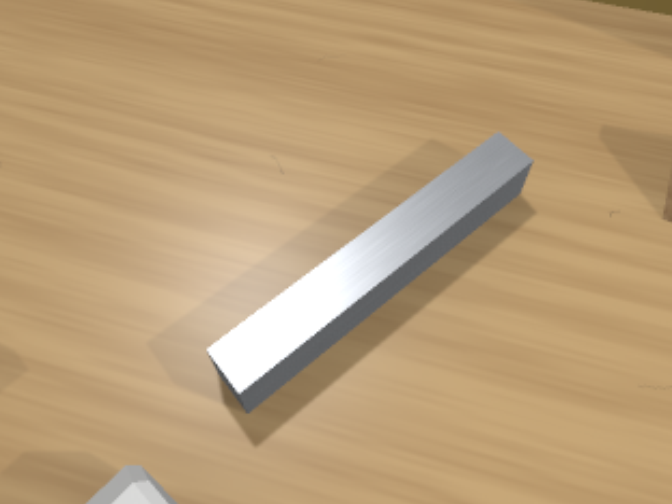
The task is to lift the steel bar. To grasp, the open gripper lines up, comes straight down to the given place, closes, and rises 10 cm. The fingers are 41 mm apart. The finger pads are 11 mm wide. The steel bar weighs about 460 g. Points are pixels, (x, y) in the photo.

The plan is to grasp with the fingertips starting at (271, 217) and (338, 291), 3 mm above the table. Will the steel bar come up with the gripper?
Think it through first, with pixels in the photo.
Way in: a finger hits the steel bar at (357, 269).
Answer: No
